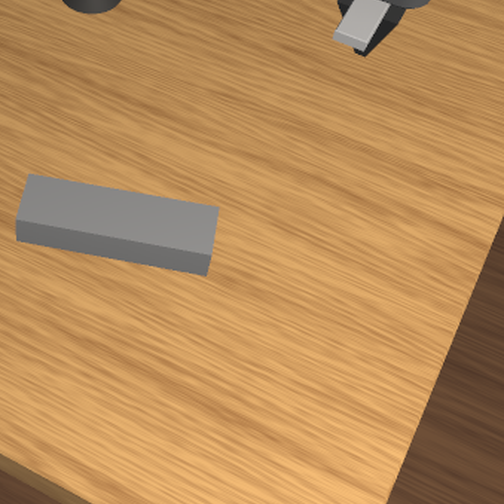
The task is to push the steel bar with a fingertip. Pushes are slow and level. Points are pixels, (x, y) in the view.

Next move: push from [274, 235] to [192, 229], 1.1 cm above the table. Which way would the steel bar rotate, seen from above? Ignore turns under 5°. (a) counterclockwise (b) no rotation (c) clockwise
b
